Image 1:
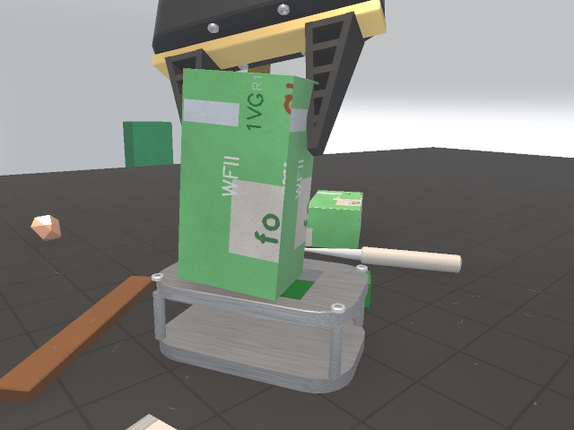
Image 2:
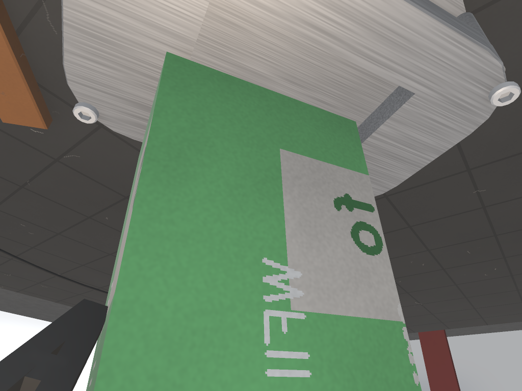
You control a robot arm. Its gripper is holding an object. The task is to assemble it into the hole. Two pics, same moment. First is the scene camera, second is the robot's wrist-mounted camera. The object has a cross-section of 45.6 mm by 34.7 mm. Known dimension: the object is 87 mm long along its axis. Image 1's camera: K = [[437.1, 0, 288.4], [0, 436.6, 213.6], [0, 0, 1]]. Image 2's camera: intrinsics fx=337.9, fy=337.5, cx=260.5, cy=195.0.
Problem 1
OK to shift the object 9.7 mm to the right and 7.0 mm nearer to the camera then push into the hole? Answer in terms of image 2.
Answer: No. Swing the object's rear end 3 deg to the left, pivoting on its tip. Then make that move, and guide it straight in.
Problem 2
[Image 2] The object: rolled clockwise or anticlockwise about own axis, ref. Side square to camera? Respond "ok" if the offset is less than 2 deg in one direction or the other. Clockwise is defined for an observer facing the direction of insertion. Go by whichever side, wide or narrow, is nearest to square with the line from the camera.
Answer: Clockwise
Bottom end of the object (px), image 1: (242,275)
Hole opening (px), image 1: (264,276)
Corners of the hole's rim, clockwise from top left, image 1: (198,282), (236,258), (324,270), (300,300)
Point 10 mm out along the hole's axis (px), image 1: (264,256)
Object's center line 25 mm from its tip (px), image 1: (246,222)
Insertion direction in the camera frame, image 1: [-0.02, 0.97, 0.22]
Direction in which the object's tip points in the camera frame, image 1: [-0.08, 0.97, 0.24]
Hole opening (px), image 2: (281,112)
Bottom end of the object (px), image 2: (241,139)
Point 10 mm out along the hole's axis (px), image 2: (281,142)
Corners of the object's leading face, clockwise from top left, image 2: (166,51), (355,121), (286,193), (138,156)
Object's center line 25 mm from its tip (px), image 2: (240,226)
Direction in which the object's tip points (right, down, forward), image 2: [-0.02, -0.84, 0.55]
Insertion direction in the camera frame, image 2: [0.04, -0.83, 0.56]
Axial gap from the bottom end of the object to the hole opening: 3.2 mm
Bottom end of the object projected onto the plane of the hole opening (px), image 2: (242,131)
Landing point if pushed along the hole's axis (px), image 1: (242,282)
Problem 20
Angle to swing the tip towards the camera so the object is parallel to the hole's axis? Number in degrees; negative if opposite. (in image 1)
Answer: 1
